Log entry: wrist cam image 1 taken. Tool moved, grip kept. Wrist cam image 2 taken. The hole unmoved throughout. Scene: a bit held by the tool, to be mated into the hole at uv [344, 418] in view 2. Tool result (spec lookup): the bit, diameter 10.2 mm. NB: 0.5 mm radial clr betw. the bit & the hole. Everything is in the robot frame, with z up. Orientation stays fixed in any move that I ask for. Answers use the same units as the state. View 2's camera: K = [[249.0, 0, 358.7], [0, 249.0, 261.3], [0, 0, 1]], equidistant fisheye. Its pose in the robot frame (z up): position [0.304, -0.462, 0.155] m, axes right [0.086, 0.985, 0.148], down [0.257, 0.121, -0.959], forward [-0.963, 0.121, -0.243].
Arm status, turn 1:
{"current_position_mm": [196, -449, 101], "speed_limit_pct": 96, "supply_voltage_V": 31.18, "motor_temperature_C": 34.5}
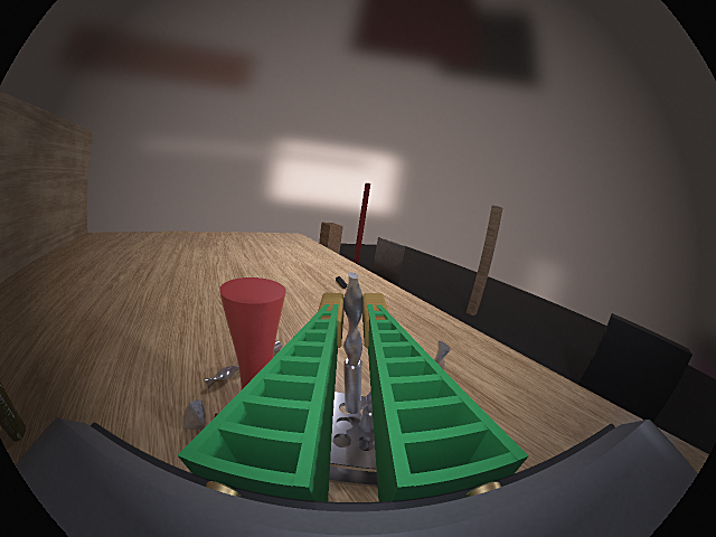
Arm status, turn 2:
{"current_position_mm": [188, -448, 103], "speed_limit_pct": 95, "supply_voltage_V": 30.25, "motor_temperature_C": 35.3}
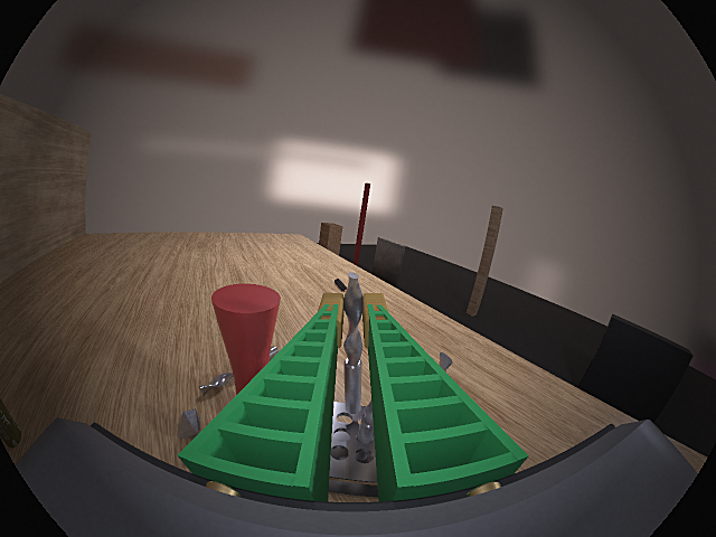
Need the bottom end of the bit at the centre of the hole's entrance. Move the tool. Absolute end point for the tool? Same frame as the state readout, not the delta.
[190, -453, 95]
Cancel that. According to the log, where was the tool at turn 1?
[196, -449, 101]
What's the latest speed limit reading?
95%
